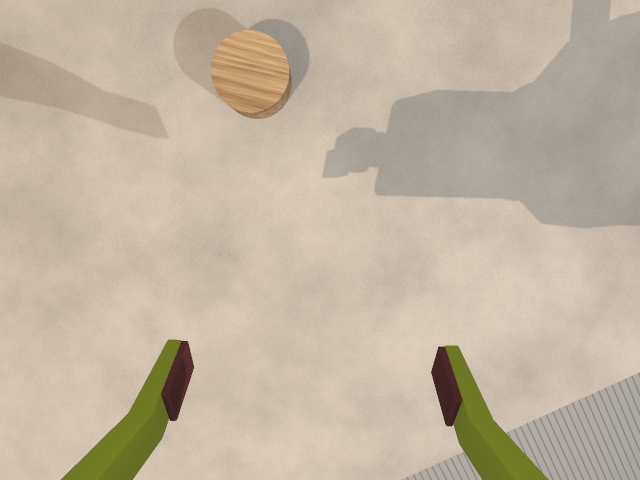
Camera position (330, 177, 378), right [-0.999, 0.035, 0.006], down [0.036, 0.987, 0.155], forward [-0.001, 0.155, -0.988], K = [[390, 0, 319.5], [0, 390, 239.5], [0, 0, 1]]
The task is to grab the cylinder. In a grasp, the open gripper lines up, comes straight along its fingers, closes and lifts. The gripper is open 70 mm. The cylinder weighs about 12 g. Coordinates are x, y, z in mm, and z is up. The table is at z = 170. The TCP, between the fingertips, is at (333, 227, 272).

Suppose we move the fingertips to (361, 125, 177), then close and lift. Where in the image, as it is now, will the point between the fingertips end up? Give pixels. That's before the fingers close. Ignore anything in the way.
(250, 73)

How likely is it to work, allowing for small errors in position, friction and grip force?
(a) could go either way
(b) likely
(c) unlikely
b

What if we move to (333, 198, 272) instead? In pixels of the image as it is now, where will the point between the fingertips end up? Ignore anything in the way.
(309, 256)

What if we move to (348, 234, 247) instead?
(273, 343)

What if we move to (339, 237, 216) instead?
(302, 320)

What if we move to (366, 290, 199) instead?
(252, 410)
